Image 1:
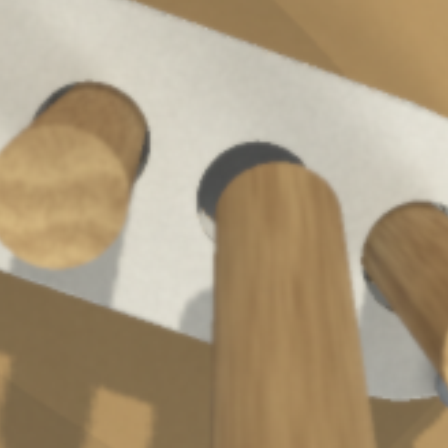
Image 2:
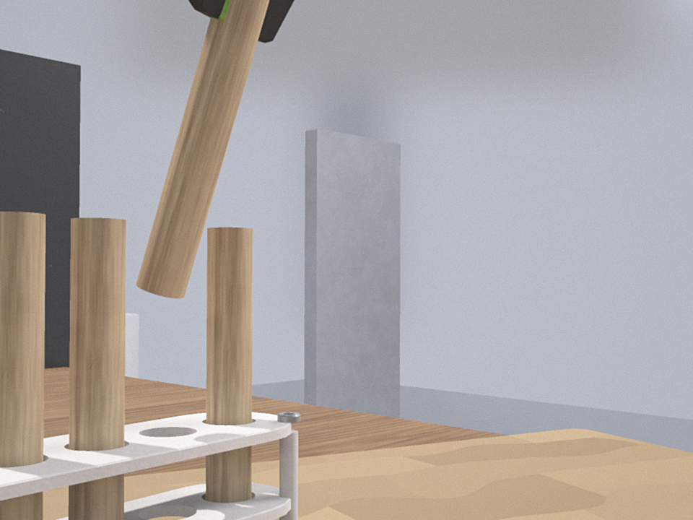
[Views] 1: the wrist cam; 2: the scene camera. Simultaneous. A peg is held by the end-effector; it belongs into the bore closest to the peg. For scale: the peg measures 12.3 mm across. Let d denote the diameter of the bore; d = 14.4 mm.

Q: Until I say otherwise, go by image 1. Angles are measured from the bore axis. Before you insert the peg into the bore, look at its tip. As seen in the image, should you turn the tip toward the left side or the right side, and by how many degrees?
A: The left side, 1.9 degrees
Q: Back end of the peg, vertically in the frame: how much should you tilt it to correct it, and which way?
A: 18.4°, up
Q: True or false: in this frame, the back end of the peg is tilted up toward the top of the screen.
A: False
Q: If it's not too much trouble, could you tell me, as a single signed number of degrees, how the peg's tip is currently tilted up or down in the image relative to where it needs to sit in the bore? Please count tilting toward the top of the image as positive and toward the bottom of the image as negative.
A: +18.4°
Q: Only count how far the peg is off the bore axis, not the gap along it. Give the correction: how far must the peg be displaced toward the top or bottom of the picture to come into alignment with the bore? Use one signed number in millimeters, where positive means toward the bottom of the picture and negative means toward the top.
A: +2.7 mm
